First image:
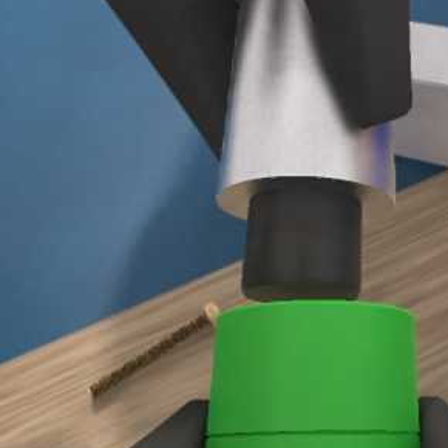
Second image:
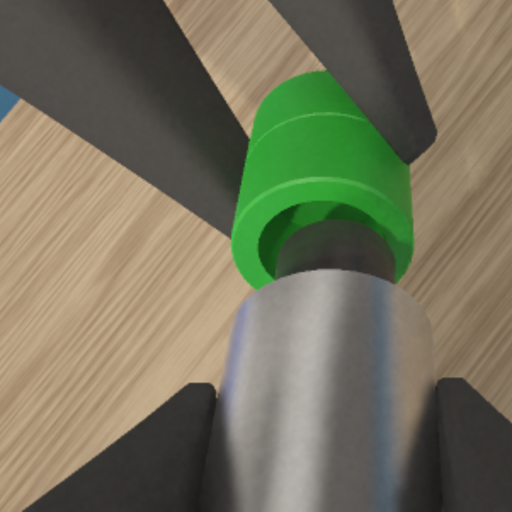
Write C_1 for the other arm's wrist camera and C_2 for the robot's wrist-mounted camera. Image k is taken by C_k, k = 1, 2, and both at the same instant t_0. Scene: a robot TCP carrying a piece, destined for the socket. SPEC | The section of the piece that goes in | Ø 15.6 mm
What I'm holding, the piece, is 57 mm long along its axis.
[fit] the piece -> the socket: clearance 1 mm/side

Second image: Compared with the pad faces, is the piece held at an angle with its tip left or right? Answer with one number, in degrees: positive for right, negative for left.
1
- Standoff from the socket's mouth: 2.7 mm
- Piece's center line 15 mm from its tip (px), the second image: (330, 365)
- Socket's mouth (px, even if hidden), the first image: (316, 317)
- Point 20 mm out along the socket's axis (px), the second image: (313, 387)
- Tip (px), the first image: (300, 296)
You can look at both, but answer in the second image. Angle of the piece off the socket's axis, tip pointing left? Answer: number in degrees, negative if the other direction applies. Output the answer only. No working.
-1
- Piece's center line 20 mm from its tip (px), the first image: (309, 148)
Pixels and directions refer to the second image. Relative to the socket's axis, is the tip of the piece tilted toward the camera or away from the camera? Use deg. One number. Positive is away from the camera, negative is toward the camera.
-1
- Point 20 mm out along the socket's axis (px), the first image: (319, 164)
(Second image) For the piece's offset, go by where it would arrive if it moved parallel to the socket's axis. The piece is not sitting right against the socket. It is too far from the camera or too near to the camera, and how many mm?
Too near to the camera, by 1.1 mm.
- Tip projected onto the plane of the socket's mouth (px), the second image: (337, 243)
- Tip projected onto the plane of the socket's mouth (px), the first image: (300, 318)
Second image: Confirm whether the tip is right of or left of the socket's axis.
Right
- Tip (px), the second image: (336, 260)
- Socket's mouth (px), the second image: (322, 249)
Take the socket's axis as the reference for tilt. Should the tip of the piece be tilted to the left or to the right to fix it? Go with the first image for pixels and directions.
The tip should be tilted to the right.
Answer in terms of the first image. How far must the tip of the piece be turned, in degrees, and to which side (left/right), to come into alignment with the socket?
2 degrees, right
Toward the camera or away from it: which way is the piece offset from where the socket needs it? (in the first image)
Away
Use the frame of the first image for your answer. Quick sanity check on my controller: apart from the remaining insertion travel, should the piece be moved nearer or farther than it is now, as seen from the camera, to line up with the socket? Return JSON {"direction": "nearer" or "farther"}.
{"direction": "nearer"}
